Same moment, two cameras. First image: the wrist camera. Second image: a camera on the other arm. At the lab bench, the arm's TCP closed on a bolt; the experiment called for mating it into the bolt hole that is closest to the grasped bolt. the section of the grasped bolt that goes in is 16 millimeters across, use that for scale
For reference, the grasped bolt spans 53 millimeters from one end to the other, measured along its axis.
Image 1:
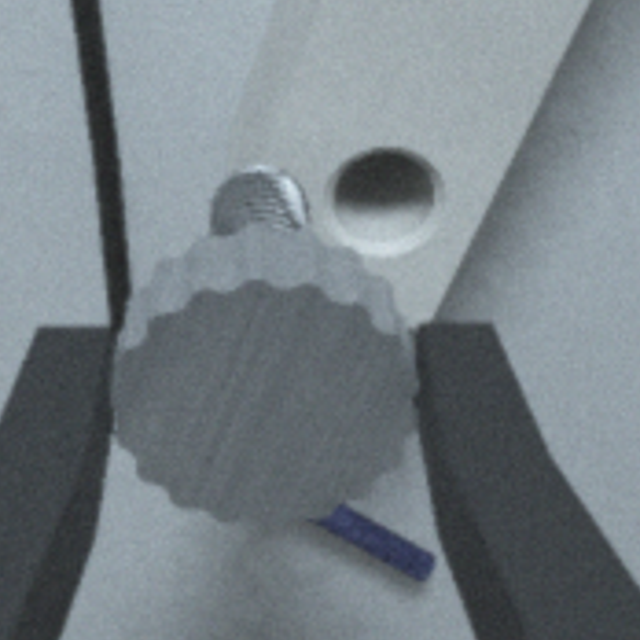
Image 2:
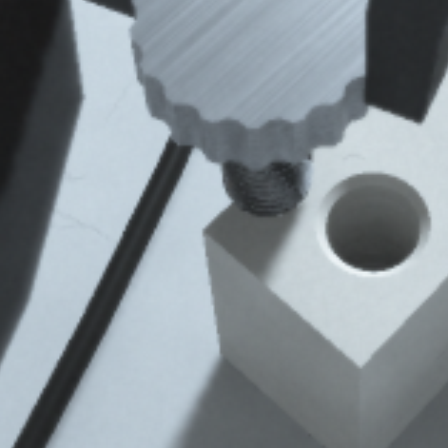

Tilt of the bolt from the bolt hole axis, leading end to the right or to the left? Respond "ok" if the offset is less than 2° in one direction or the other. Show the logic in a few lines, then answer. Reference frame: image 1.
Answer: Leading end at (259, 207)
50 mm back along its center line: (264, 394)
If it were straight, that would be at (260, 392)
The difference has a component of 3.3 px to the right
At about 7.94 px/mm, that's 3.3 / 7.94 = 0.4 mm
Its back end leans asin(0.4 / 50) = 0° that way
So: ok
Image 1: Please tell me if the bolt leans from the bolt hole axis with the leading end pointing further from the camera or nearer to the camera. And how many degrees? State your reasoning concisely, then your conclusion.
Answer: If it were straight, the bolt would be seen about 28° from end-on
It's seen about 28° from end-on
Its back end leans 28 - 28 = 0°
So: 0°
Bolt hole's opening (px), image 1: (384, 202)
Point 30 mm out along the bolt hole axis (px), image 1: (403, 301)
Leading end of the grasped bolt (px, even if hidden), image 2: (268, 178)
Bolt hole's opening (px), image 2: (373, 223)
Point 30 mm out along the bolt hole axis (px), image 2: (375, 139)
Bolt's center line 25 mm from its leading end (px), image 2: (263, 108)
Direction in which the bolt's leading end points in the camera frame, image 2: [-0.02, 0.57, 0.82]
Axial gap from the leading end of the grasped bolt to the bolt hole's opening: 1.4 mm
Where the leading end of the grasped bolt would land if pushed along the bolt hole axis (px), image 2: (268, 182)
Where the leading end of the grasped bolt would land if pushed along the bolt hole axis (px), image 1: (259, 203)
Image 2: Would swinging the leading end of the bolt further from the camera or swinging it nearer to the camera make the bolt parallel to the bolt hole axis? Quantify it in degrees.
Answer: 1° nearer
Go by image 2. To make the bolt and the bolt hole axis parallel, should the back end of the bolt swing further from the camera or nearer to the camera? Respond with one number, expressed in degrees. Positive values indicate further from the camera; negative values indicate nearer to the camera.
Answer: 1
